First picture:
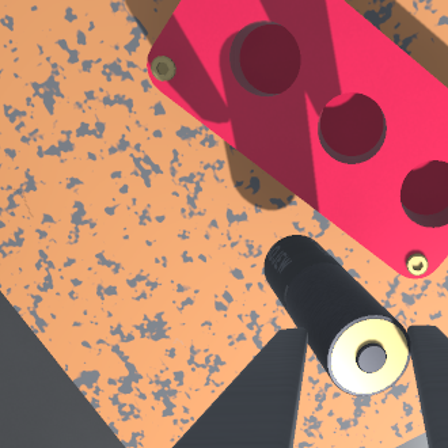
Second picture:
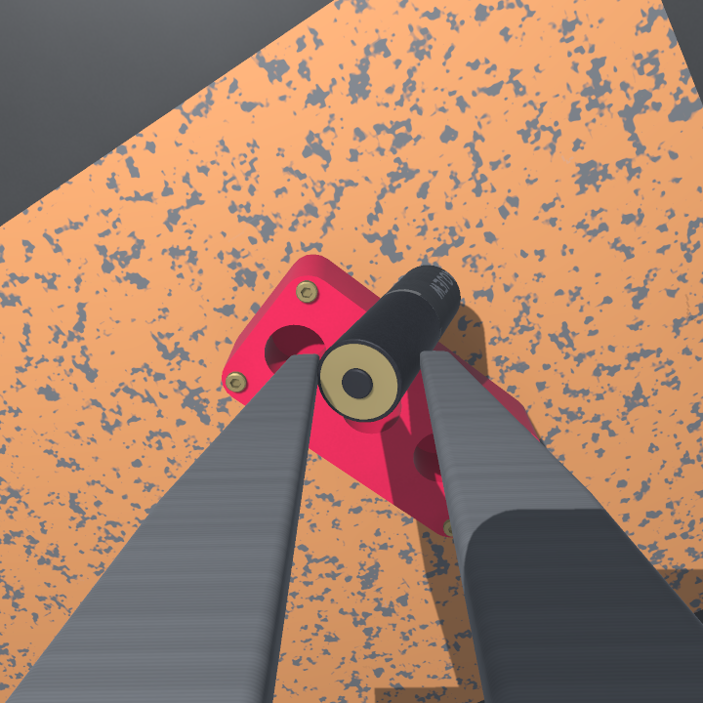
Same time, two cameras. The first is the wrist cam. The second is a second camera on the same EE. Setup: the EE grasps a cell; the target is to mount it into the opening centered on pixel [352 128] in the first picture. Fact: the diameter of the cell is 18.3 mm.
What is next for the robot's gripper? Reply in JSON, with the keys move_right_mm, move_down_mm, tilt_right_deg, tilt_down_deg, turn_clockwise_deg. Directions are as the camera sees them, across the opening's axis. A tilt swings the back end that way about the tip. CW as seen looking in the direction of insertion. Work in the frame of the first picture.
{"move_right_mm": 15.9, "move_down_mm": -37.3, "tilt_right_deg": -18, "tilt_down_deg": -2, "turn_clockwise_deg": 0}
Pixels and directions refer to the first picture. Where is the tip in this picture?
(295, 265)
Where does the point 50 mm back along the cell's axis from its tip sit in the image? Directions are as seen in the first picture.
(348, 329)
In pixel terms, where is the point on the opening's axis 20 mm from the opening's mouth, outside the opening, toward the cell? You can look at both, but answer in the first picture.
(352, 135)
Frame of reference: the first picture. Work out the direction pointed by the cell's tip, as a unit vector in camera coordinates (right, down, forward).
[-0.29, -0.36, 0.89]
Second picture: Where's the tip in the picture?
(428, 296)
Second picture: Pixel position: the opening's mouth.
(371, 407)
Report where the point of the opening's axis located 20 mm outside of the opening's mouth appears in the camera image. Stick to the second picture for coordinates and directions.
(372, 439)
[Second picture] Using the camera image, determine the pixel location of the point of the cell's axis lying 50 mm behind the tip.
(379, 356)
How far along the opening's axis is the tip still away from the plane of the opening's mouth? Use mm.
3.8 mm
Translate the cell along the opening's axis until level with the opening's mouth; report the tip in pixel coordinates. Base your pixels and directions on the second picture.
(427, 292)
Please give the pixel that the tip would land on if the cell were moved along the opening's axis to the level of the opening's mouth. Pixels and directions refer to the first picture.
(296, 262)
